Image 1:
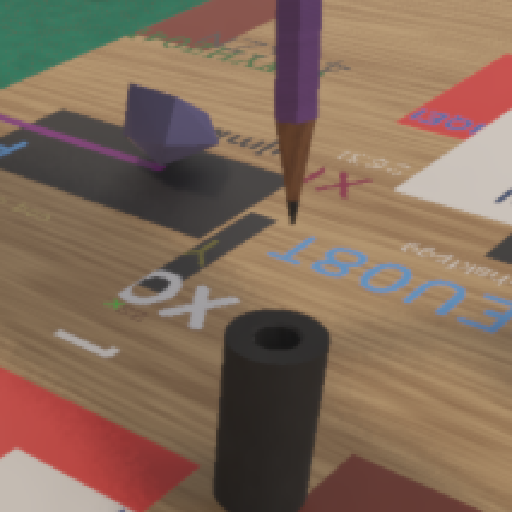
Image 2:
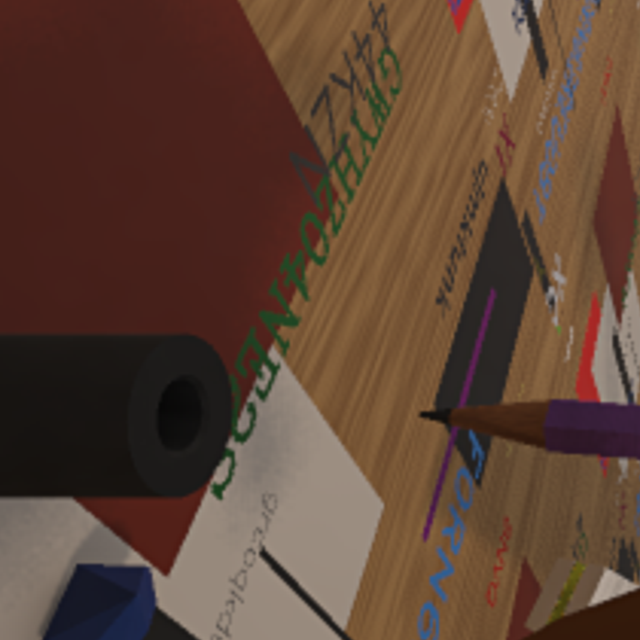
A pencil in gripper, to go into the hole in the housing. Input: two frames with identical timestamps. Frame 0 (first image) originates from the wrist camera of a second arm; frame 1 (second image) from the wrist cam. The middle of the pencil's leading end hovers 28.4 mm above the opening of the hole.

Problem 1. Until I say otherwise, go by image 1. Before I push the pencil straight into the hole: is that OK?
No. Swing the pencil's tail end 5 deg right and 5 deg towards the camera, pivoting on its leading end. Shift the pencil 0.6 mm left and 7.5 mm away from the camera. Then push it straight in.
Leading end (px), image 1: (292, 224)
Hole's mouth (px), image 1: (276, 335)
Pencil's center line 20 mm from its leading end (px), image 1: (295, 112)
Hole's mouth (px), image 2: (184, 415)
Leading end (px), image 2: (420, 414)
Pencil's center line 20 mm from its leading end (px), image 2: (558, 425)
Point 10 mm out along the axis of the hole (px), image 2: (259, 415)
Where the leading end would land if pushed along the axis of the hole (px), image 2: (218, 414)
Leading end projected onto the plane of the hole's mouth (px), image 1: (277, 355)
